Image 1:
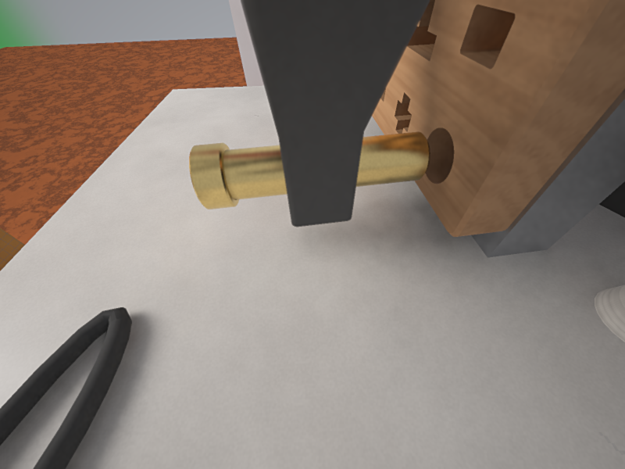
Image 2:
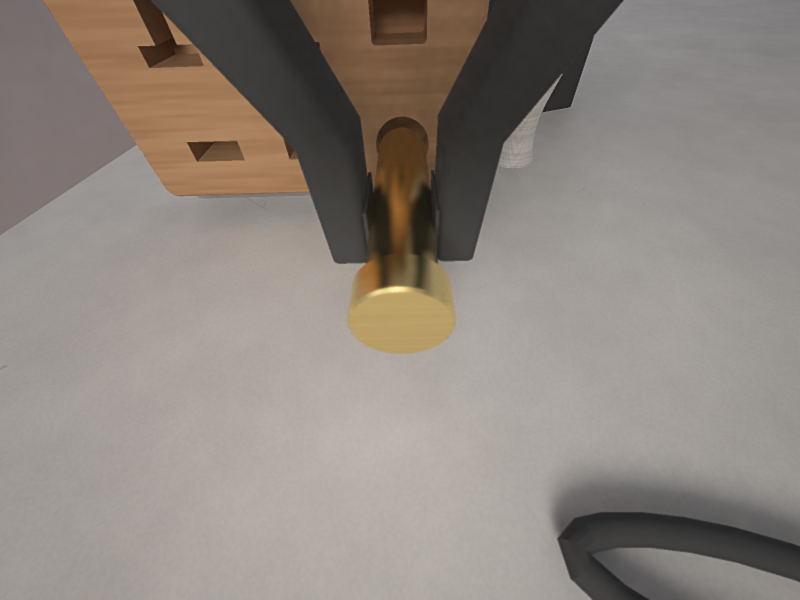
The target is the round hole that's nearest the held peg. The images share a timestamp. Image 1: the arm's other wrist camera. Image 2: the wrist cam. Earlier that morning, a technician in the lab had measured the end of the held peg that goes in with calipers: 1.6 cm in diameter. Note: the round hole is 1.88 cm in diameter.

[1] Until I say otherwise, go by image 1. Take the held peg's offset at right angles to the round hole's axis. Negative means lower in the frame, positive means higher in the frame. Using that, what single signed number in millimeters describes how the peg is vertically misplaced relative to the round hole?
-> +0.7 mm
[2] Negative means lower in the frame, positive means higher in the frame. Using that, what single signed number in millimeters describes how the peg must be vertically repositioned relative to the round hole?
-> -0.7 mm
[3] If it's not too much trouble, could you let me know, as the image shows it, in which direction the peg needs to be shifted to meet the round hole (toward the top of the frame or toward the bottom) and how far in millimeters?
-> Toward the bottom of the frame, 0.7 mm
